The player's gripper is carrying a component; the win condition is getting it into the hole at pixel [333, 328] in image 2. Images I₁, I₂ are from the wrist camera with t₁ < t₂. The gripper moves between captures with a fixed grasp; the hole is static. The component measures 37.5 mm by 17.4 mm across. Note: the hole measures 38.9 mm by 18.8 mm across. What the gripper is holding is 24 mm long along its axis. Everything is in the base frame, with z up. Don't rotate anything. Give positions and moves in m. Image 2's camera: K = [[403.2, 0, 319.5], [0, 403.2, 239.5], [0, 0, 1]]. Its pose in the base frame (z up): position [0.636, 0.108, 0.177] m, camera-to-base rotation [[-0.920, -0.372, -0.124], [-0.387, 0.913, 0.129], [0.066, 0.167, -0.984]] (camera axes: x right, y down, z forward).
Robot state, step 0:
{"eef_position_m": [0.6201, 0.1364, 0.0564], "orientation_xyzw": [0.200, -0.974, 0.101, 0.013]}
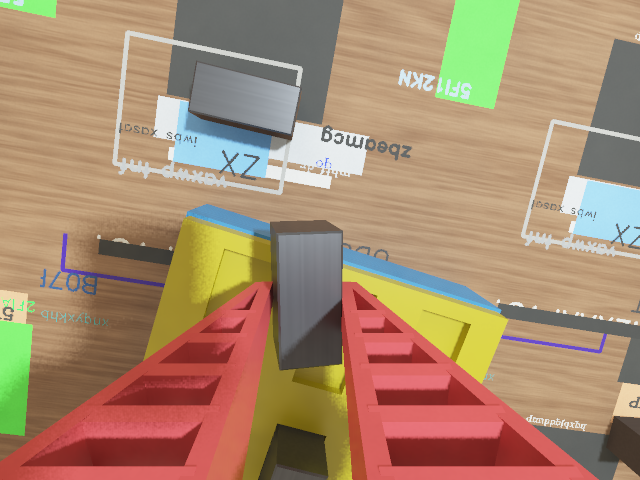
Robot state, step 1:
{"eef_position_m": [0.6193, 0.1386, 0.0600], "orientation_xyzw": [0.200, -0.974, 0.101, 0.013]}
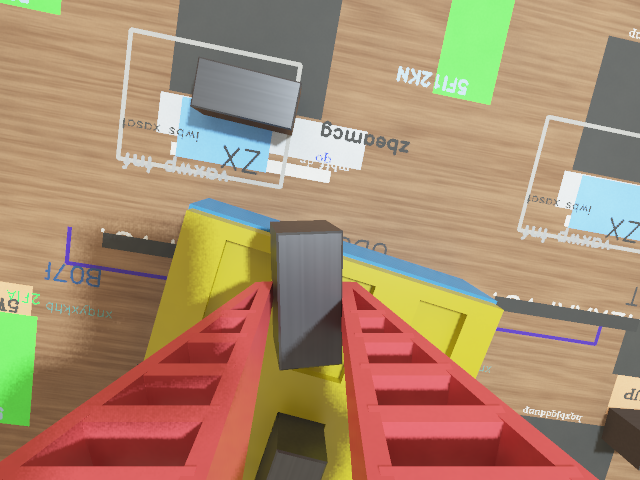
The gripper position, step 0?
[0.6201, 0.1364, 0.0564]

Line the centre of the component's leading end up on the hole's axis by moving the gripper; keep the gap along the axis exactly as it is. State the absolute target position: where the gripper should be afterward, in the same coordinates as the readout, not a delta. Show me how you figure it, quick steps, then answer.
Now at [0.6193, 0.1386, 0.0600]
Move by [-0.0199, 0.0154, 0.0000]
x: 0.6193 - 0.0199 = 0.5994
y: 0.1386 + 0.0154 = 0.1540
z: 0.0600 + 0.0000 = 0.0600
Answer: [0.5994, 0.1540, 0.0600]

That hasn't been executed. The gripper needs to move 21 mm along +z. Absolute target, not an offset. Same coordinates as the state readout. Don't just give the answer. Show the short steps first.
Now at [0.6193, 0.1386, 0.0600]
Move by [0.0000, 0.0000, 0.0210]
x: 0.6193 + 0.0000 = 0.6193
y: 0.1386 + 0.0000 = 0.1386
z: 0.0600 + 0.0210 = 0.0810
Answer: [0.6193, 0.1386, 0.0810]
